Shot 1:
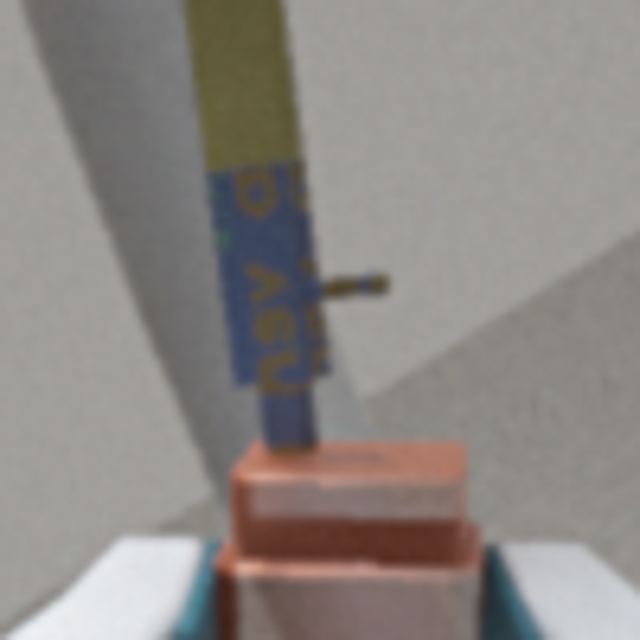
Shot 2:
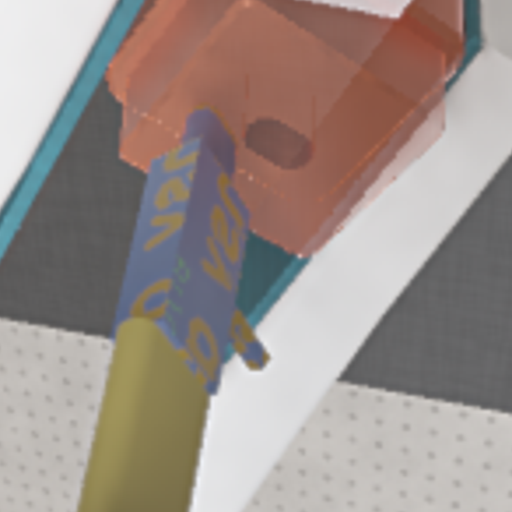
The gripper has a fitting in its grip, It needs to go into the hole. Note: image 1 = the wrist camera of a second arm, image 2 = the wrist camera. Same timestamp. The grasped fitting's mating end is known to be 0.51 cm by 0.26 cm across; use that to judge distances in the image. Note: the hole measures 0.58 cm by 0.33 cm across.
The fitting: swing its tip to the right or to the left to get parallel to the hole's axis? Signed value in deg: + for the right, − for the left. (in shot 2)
-5.4
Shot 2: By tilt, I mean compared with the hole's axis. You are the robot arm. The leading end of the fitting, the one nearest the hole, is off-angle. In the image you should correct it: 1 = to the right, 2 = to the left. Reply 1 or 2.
2
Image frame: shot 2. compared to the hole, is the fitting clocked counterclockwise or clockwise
clockwise
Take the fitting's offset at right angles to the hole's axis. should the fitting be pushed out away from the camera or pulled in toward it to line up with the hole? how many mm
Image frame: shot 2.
pushed out away from the camera, 1.7 mm
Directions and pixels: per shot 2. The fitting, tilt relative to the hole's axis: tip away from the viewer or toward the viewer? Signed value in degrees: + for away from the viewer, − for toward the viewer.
5.5
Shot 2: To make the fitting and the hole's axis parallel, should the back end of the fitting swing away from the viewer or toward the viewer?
Away
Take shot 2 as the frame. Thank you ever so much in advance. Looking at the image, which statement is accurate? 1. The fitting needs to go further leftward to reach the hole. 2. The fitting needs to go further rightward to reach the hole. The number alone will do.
2
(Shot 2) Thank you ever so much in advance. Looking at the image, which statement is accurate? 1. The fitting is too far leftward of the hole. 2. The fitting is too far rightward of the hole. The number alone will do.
1
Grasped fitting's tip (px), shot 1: x=292, y=454
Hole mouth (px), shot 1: x=353, y=457
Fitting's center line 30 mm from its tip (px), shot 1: x=244, y=88
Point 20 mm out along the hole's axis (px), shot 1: x=355, y=216
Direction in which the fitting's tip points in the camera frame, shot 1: [0.13, 0.97, 0.21]
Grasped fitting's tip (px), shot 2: x=213, y=129
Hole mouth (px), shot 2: x=279, y=144
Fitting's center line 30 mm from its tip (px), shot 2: x=150, y=438
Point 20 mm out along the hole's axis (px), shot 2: x=271, y=361
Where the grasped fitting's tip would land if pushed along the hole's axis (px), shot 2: x=213, y=125
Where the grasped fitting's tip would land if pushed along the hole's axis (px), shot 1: x=292, y=459
